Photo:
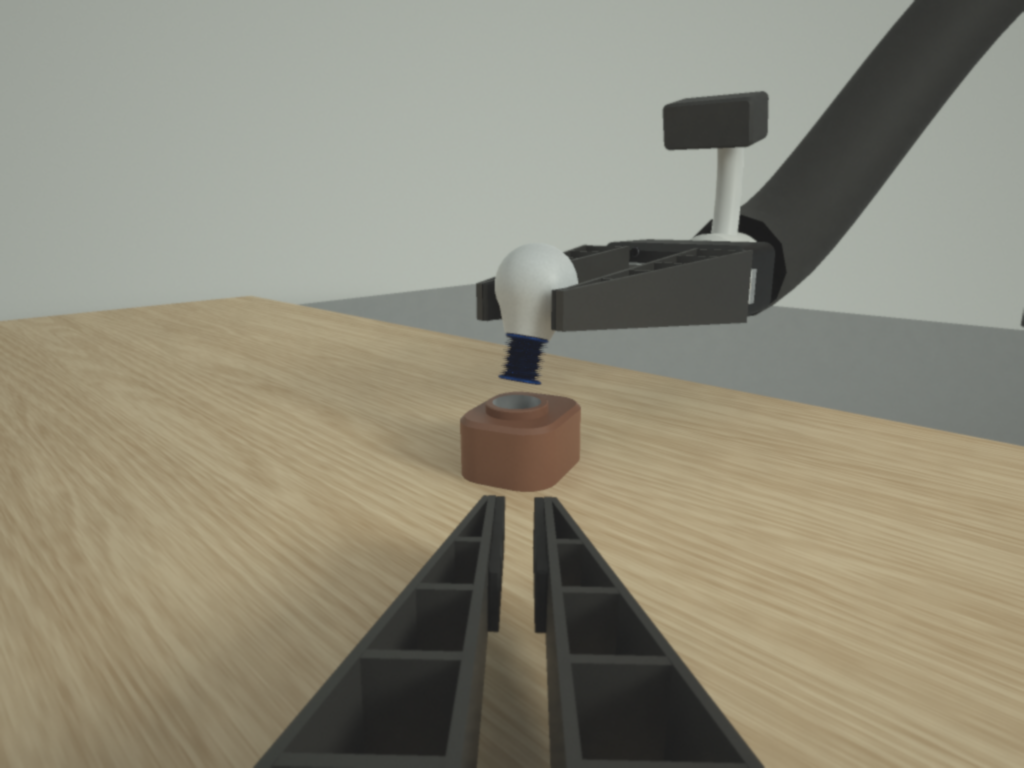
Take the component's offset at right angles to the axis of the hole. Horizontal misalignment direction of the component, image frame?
right
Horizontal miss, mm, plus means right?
1 mm
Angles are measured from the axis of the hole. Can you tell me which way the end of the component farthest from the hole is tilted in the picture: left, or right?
Right
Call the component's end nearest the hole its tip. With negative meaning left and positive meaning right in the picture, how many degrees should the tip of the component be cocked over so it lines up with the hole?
10°
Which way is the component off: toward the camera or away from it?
Away from the camera, 2 mm.
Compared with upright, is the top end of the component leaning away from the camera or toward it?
away
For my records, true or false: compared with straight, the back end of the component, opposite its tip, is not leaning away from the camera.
False
